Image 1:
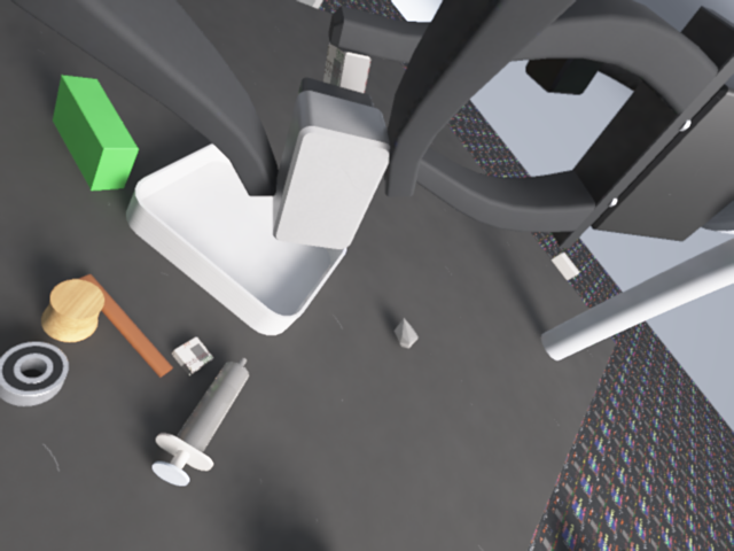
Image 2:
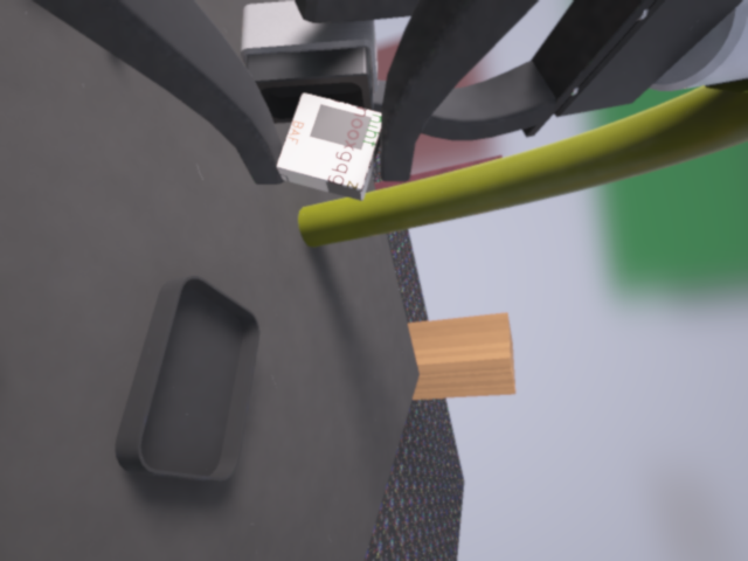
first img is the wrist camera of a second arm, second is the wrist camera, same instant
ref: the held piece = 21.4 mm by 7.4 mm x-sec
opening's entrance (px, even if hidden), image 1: [321, 139]
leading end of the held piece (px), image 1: [350, 97]
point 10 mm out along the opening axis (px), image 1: [318, 119]
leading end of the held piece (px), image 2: [344, 111]
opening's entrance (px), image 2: [312, 101]
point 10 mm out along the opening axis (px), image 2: [312, 134]
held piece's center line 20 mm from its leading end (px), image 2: [321, 182]
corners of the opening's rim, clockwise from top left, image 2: [255, 88], [360, 81], [365, 113], [270, 119]
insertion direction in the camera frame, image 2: [-0.02, -0.97, 0.25]
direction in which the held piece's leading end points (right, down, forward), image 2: [0.28, -0.94, 0.18]
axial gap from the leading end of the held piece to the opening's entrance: 8 mm
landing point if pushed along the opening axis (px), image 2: [344, 83]
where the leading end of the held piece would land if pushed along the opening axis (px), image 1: [353, 114]
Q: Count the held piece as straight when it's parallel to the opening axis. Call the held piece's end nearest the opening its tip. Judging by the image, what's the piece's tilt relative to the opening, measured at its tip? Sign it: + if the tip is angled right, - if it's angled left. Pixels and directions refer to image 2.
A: 17°
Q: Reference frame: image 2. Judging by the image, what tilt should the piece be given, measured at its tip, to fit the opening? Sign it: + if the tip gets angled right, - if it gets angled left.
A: -17°
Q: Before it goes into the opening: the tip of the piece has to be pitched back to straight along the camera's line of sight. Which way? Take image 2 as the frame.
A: Away from the lens
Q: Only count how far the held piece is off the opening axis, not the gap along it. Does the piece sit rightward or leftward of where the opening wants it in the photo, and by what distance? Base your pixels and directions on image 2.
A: Rightward, 8 mm
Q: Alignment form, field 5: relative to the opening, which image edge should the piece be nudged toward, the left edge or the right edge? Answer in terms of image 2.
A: Left edge
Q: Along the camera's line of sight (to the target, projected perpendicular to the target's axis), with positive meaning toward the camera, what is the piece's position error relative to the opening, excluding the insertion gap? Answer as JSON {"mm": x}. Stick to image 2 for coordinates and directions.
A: {"mm": 8}
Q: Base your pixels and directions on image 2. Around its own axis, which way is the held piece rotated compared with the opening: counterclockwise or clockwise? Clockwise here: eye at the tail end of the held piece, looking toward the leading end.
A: clockwise
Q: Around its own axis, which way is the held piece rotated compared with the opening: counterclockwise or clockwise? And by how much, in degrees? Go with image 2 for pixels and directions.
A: clockwise, 4°
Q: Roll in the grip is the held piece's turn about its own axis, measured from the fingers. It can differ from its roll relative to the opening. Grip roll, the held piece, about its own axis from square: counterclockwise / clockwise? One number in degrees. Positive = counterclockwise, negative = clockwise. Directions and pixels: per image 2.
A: 1
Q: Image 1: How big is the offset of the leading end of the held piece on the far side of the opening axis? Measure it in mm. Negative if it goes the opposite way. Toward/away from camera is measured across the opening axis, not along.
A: -6
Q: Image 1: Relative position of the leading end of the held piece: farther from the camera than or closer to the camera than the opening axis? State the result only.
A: closer
